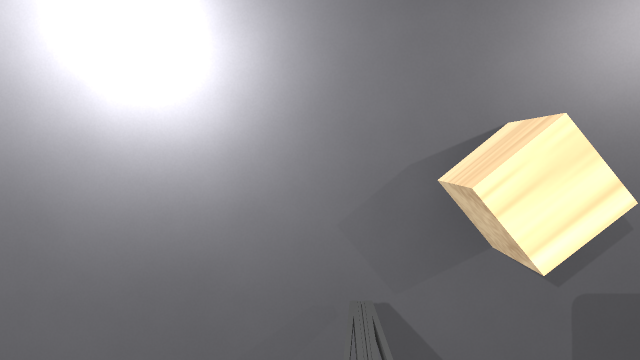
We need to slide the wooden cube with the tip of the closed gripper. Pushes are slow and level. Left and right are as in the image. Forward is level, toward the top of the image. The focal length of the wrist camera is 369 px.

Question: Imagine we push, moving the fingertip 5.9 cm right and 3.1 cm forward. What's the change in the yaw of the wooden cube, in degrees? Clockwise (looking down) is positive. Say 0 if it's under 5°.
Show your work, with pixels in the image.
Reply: The push goes from (360, 306) to (547, 213).
In the image, it goes mostly right.
The center of mass is at (523, 190). Projected to the push's height, it's at (515, 188).
The push's line passes below the center of mass.
Pushing right, below the center of mass, turns it counterclockwise.
Answer: -45
